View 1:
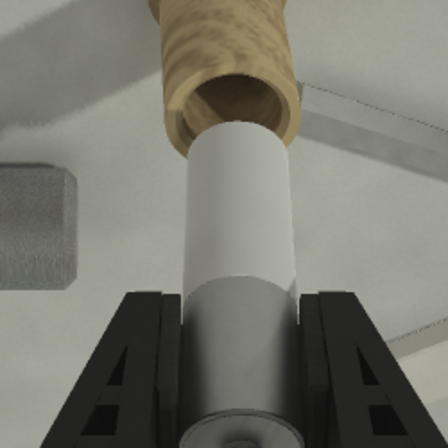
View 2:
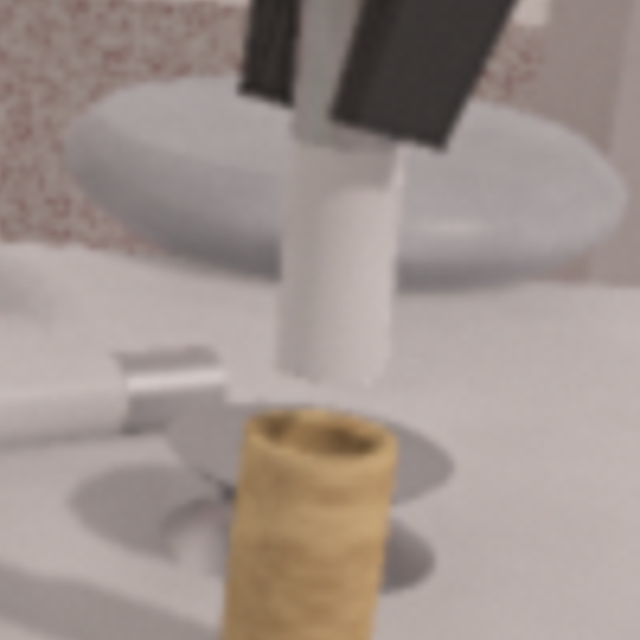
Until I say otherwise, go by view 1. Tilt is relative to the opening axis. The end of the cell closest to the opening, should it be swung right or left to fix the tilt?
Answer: It should be swung left.
